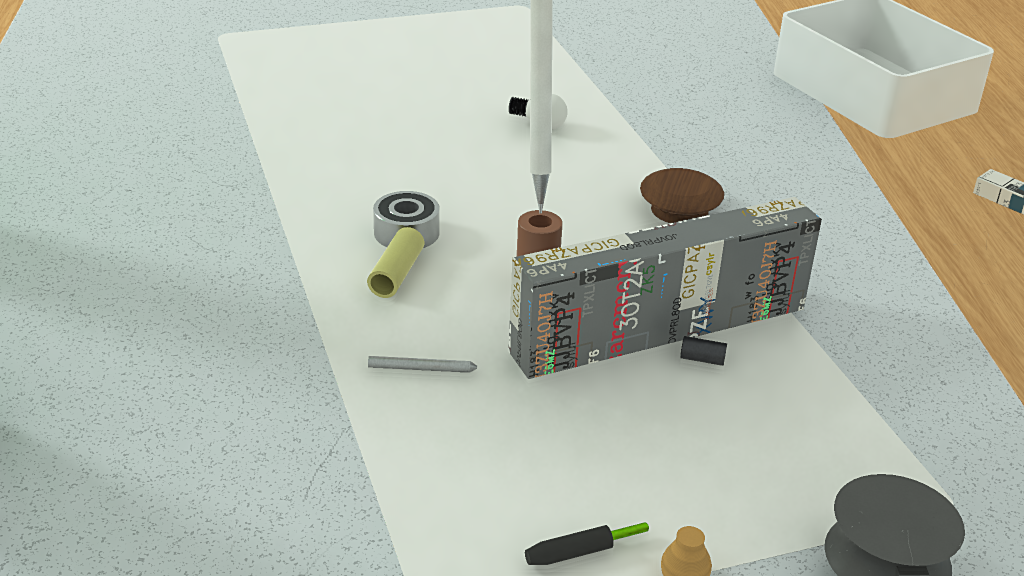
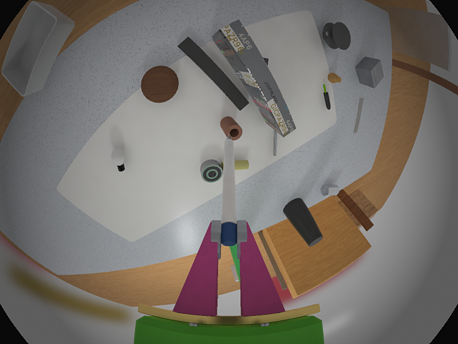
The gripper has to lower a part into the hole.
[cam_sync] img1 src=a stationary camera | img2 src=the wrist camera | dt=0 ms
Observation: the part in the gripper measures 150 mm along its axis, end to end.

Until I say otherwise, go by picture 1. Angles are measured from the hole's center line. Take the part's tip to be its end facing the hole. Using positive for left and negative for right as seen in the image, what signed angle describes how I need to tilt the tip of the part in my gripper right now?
2.8°
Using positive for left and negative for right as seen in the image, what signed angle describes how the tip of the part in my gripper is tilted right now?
-2.8°
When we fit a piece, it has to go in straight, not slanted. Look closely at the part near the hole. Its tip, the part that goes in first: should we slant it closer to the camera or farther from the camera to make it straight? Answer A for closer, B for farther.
B
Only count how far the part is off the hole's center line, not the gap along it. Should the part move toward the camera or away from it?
toward
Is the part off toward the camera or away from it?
away
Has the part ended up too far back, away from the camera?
Yes
